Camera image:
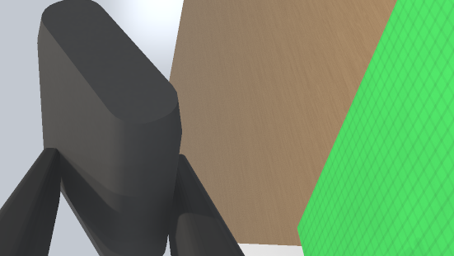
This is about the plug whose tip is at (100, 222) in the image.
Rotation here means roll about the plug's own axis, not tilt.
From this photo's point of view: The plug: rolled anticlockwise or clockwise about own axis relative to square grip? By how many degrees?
Anticlockwise, 31.8°

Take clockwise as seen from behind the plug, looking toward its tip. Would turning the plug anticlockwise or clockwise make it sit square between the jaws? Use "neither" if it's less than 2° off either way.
Clockwise
